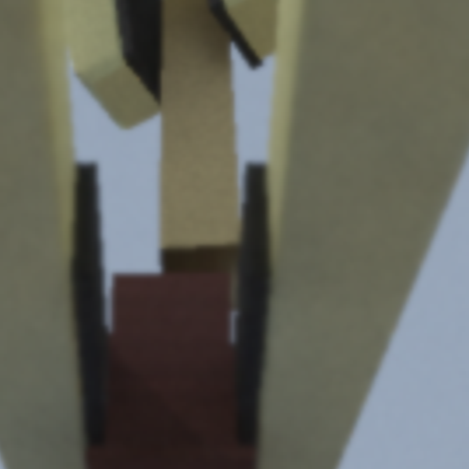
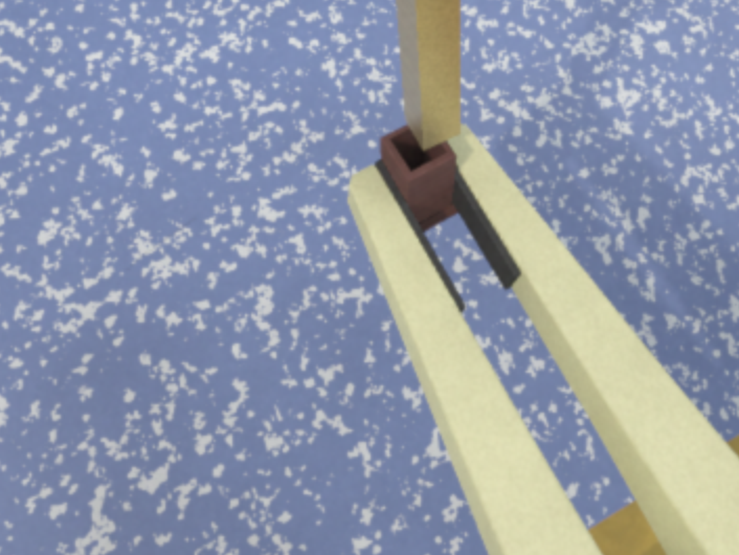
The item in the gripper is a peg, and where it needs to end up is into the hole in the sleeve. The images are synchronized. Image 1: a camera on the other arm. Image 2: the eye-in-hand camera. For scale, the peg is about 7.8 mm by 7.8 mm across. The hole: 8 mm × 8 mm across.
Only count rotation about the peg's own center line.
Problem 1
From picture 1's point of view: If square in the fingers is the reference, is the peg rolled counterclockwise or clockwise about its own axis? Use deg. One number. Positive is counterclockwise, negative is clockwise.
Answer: -26
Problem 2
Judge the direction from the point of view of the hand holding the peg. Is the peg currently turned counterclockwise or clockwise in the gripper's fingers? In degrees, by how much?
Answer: counterclockwise, 26°
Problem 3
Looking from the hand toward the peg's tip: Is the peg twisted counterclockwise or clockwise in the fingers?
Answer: counterclockwise
